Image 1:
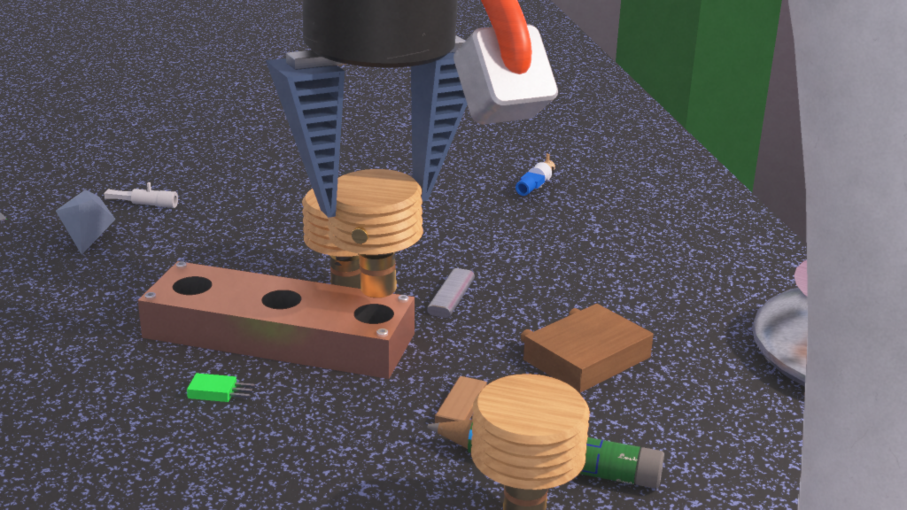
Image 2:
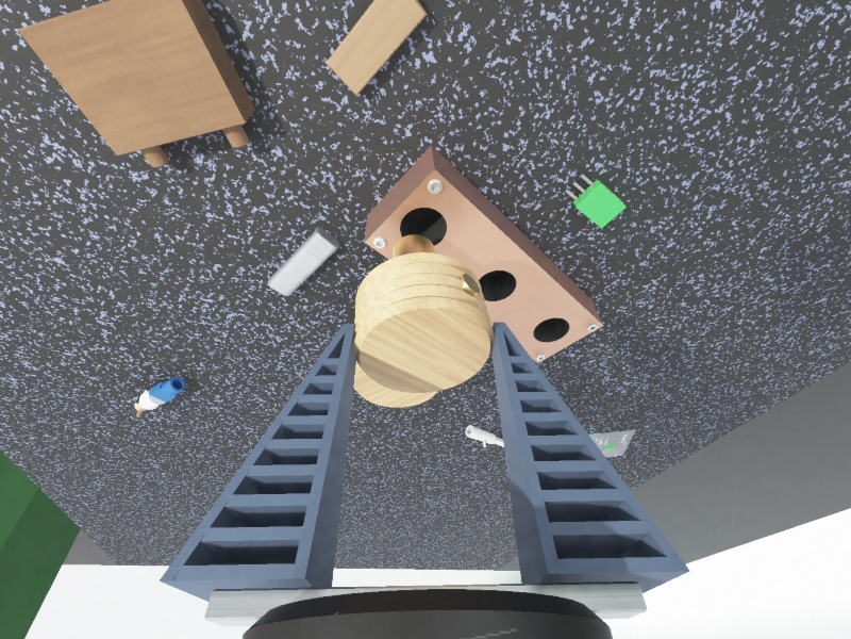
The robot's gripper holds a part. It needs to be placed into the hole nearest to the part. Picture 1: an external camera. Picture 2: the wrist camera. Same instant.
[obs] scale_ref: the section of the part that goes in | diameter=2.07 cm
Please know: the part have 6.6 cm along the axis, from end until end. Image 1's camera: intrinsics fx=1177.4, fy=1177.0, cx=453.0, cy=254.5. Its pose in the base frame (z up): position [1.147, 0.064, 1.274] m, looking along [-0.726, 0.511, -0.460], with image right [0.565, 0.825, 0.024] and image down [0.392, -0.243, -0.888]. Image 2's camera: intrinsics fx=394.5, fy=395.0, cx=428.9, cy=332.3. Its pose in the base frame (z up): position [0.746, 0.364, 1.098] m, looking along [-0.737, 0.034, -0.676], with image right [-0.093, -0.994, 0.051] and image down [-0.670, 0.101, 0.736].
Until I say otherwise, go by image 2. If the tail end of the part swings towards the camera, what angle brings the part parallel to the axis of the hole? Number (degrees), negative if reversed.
0
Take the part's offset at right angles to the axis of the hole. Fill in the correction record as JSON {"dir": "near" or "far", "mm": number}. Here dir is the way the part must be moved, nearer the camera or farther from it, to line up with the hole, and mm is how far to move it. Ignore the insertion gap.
{"dir": "near", "mm": 4.6}
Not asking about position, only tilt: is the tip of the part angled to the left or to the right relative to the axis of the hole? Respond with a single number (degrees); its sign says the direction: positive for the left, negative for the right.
3
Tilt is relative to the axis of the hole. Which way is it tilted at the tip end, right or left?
left
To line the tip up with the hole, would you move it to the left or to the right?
right
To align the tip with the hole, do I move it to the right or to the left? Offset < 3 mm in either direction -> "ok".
right
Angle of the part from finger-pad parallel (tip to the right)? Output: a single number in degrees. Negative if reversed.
-5
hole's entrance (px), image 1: (373, 313)
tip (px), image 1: (378, 289)
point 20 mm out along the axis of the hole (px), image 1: (373, 283)
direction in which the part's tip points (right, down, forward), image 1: [0.01, 0.88, 0.48]
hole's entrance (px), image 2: (423, 228)
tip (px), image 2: (413, 251)
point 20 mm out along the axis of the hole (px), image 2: (425, 252)
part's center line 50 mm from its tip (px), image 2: (422, 325)
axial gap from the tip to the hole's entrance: 0.0125 m
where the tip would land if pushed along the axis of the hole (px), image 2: (413, 237)
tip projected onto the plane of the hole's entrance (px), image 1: (378, 308)
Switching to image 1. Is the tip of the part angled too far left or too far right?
Too far right
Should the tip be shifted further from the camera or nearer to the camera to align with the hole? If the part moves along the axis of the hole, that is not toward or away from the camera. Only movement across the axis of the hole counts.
nearer
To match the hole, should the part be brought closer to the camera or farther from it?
Closer
